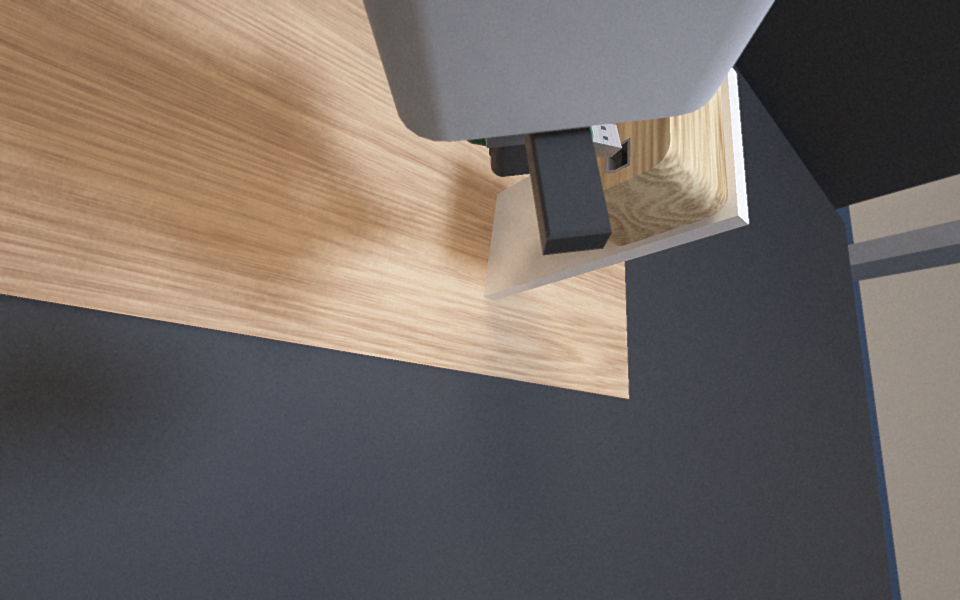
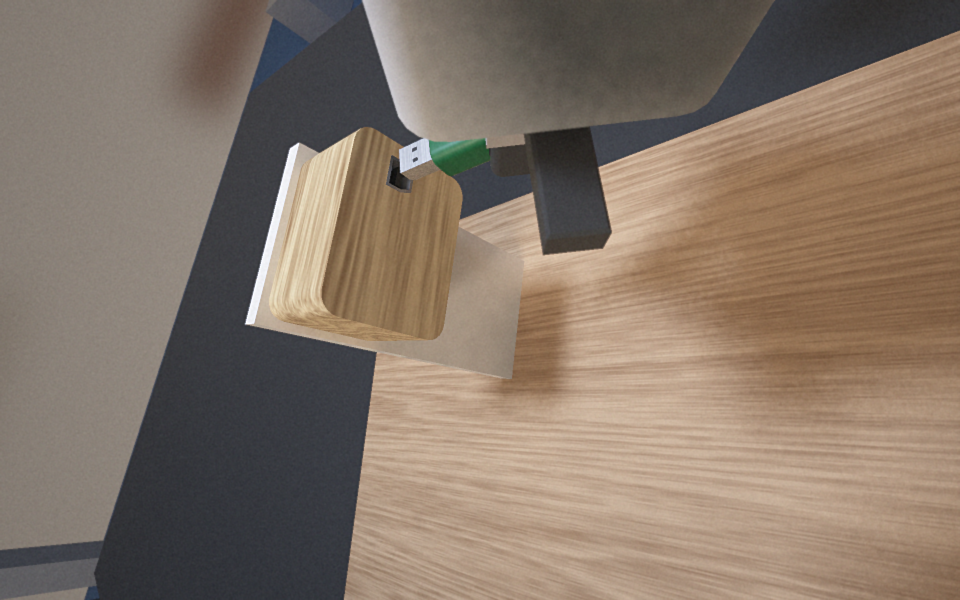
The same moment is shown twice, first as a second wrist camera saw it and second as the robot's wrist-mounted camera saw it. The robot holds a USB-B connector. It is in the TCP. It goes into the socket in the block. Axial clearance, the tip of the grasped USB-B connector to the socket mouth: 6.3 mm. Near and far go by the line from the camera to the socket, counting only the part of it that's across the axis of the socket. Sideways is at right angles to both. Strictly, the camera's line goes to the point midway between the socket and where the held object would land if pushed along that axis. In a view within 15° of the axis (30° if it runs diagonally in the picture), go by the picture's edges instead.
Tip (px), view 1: (611, 144)
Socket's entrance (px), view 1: (617, 157)
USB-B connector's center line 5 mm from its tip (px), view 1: (598, 141)
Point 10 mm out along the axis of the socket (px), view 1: (596, 142)
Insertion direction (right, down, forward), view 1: [0.78, 0.30, 0.55]
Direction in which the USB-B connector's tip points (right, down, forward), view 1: [0.91, 0.03, 0.42]
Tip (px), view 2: (406, 167)
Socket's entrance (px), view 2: (400, 176)
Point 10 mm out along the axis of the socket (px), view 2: (421, 167)
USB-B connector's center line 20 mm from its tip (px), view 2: (463, 142)
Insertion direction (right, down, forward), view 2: [-0.73, 0.07, 0.68]
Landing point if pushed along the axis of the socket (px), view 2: (394, 172)
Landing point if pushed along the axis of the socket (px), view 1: (624, 154)
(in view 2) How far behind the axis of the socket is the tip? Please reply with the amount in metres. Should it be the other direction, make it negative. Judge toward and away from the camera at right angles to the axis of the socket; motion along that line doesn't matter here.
-0.0019
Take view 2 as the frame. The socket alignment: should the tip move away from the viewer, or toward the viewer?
Away
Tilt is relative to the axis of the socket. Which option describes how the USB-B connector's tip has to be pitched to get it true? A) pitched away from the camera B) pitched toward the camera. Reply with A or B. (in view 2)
A
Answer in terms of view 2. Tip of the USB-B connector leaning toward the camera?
Yes
